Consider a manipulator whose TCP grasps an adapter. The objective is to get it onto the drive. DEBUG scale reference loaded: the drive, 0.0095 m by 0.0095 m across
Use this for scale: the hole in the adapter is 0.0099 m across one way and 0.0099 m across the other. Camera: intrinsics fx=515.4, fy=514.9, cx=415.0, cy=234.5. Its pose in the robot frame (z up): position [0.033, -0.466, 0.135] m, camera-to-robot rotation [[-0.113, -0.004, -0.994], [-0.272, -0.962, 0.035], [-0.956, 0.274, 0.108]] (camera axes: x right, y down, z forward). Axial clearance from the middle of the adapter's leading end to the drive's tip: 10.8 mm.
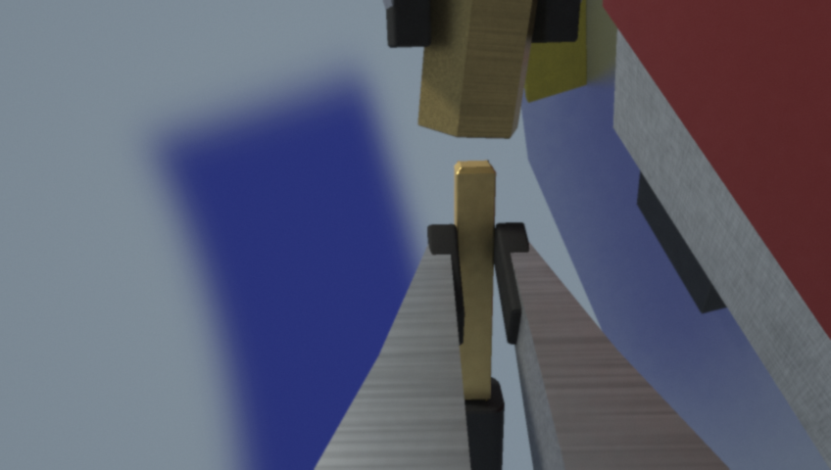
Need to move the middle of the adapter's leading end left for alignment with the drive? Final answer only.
No
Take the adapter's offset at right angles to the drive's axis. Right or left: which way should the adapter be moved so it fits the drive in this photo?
right
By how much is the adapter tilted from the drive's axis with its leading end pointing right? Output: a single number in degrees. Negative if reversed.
-7
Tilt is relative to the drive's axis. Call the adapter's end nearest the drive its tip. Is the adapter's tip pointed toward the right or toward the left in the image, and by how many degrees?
Toward the left, 7°
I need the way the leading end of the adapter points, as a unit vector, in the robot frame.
[-0.40, -0.84, 0.37]
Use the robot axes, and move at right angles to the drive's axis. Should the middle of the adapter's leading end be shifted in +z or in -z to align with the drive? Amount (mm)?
3 mm -z
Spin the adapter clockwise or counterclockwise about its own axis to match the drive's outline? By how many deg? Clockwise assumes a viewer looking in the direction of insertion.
13 deg clockwise
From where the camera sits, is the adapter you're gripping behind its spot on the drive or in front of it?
In front
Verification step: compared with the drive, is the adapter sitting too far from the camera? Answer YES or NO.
NO
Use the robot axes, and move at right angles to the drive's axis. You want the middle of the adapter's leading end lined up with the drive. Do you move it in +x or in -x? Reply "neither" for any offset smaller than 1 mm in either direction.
-x
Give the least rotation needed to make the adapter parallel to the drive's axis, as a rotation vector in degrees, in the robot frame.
[6, -1, 4]
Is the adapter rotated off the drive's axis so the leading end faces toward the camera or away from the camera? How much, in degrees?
3 deg away
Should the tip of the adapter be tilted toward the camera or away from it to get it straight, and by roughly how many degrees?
Toward the camera, 3°
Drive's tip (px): (474,163)
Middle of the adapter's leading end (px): (468,127)
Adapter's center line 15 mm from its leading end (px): (477,53)
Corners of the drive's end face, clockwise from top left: (457,160), (488,159), (492,166), (459,167)
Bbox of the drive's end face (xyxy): [457, 159, 492, 167]
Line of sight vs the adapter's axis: 78 deg
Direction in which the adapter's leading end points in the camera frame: [-0.08, 0.91, 0.41]
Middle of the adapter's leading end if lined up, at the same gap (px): (474,118)
